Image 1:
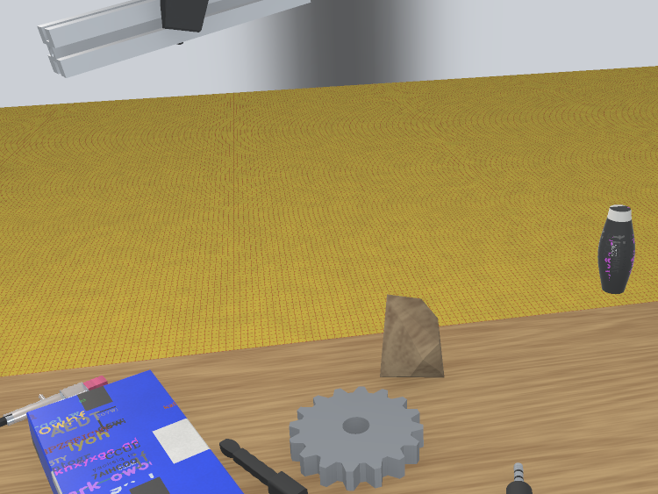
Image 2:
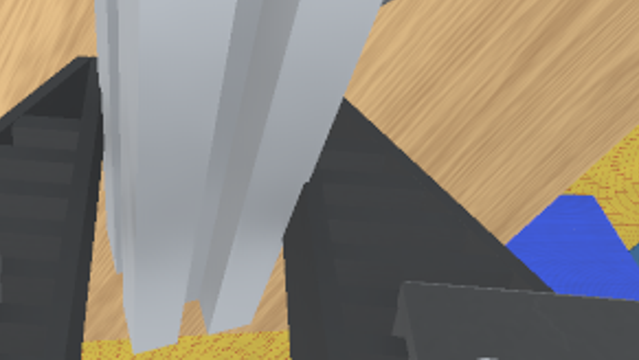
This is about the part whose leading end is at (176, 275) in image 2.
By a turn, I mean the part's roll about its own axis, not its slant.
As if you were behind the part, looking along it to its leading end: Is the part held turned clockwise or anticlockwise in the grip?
Anticlockwise
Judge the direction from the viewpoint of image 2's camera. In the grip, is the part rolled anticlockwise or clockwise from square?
Anticlockwise
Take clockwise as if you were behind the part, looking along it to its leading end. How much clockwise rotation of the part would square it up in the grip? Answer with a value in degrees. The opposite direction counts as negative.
17
